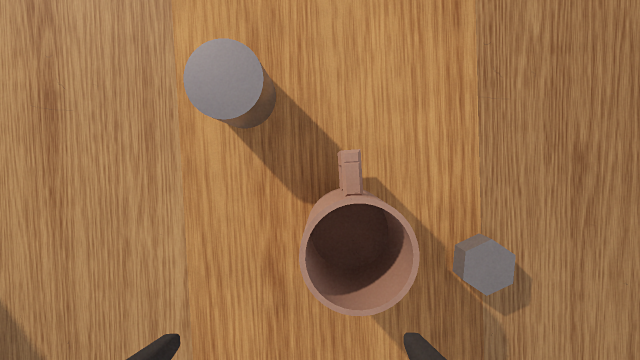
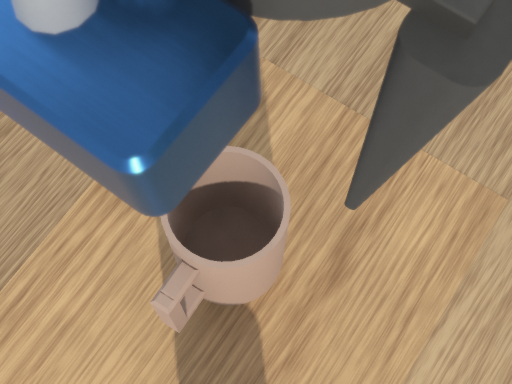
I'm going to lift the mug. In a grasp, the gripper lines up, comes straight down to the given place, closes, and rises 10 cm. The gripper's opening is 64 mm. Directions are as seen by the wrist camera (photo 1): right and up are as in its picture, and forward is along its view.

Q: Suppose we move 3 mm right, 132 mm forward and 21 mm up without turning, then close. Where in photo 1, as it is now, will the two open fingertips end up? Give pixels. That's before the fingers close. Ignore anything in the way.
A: (262, 218) and (362, 218)

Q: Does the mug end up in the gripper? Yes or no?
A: Yes

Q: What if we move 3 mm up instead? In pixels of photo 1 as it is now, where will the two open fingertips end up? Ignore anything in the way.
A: (180, 331) and (403, 330)
